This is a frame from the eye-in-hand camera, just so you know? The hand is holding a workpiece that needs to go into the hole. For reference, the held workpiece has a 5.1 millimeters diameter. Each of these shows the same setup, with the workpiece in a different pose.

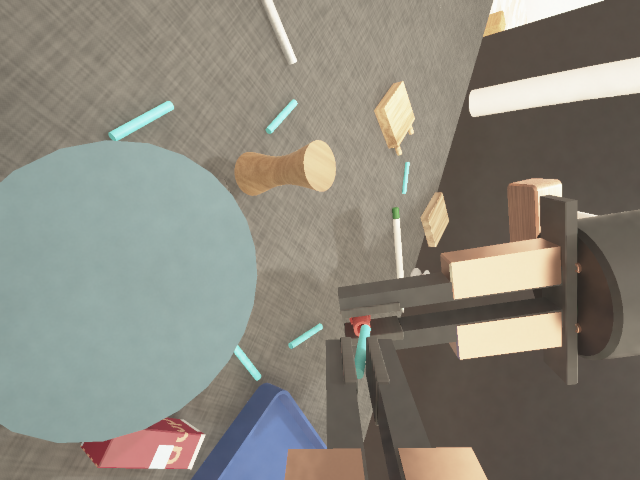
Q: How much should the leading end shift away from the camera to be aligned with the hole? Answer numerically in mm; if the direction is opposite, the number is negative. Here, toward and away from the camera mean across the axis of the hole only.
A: 1.7
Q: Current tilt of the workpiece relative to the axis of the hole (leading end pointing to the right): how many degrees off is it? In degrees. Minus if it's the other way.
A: 11

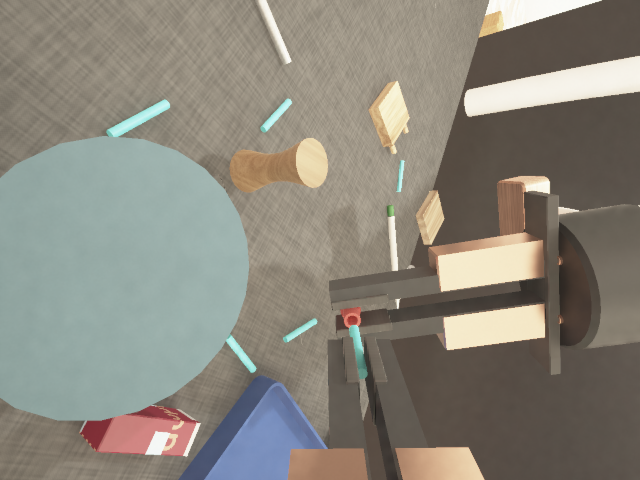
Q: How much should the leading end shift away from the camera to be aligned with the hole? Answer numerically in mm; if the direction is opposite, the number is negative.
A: 0.0
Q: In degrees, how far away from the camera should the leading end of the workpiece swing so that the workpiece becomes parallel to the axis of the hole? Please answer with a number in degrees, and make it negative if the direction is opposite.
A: 0
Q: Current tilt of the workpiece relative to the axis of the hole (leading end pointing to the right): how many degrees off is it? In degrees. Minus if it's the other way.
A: 0

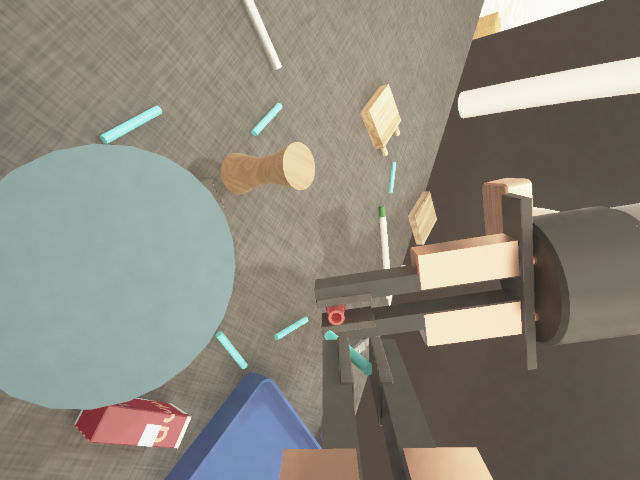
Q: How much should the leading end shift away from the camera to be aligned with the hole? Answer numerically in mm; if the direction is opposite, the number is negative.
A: 0.3
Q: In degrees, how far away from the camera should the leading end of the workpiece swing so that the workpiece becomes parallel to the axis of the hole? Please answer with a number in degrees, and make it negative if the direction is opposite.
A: -4
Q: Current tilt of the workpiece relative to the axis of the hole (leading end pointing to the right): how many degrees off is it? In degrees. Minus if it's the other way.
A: -25

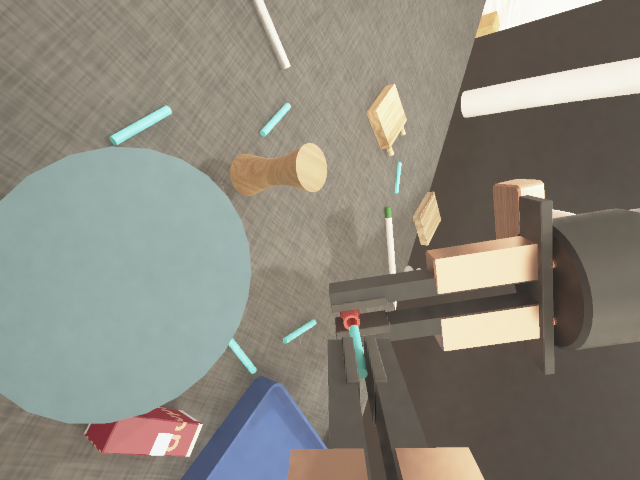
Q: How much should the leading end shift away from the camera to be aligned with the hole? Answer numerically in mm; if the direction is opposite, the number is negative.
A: 3.1
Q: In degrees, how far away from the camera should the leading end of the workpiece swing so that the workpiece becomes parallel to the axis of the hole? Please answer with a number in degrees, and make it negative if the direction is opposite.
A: 0
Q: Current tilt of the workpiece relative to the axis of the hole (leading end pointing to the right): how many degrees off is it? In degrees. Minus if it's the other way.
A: 0

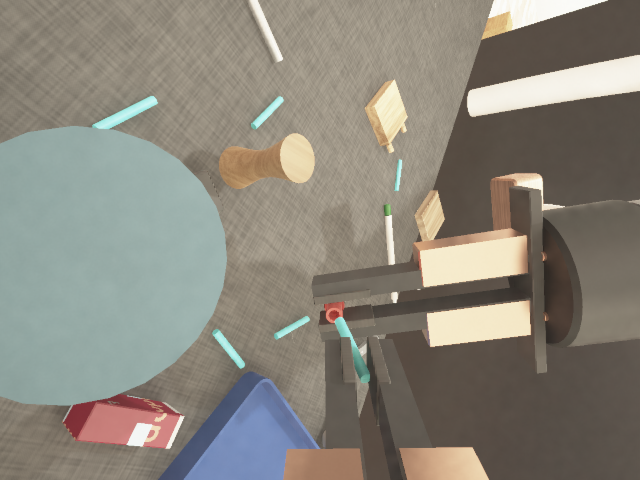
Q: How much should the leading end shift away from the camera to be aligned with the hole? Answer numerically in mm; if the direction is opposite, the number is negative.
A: 2.2
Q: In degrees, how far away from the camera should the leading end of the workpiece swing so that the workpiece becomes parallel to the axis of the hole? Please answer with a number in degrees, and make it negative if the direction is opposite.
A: 14
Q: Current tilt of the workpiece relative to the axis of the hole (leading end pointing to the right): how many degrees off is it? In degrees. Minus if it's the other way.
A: -16

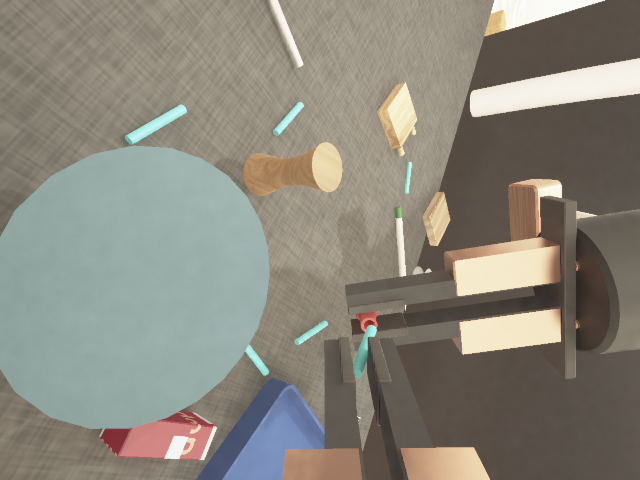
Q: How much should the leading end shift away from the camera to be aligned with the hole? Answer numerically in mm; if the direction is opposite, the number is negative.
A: 3.3
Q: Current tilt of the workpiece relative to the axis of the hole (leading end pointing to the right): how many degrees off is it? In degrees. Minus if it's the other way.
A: 17

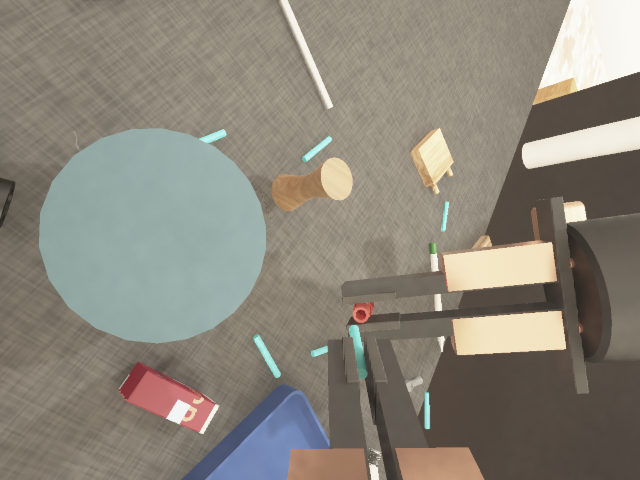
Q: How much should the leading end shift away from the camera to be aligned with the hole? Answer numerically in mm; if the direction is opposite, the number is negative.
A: -2.3
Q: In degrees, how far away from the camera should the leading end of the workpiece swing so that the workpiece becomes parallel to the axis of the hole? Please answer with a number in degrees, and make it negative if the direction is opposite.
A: 7
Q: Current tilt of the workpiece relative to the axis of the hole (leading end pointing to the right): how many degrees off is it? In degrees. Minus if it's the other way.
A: -14

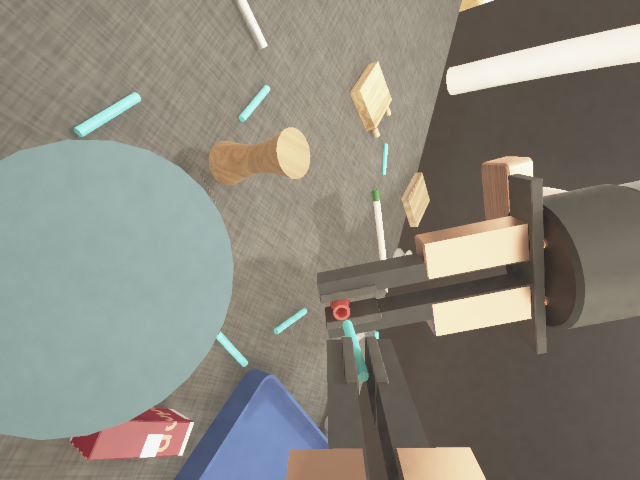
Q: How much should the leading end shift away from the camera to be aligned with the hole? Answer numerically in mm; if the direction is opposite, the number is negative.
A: -1.5
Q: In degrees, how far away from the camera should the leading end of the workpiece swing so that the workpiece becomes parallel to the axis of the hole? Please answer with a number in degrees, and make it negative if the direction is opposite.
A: 5
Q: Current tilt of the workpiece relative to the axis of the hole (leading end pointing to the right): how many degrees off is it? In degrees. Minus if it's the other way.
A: -3
